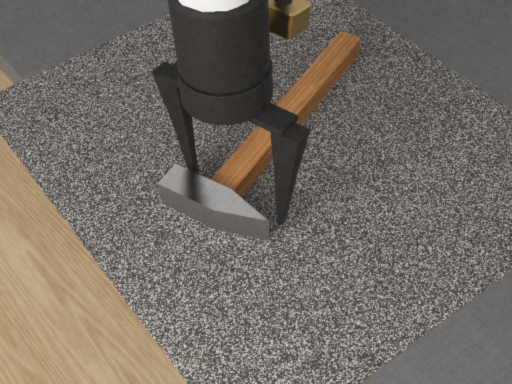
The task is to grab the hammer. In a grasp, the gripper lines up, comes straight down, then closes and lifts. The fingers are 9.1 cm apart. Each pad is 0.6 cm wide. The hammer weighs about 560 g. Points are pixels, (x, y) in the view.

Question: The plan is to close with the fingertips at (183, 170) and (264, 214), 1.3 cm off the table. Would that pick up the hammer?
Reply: Yes.
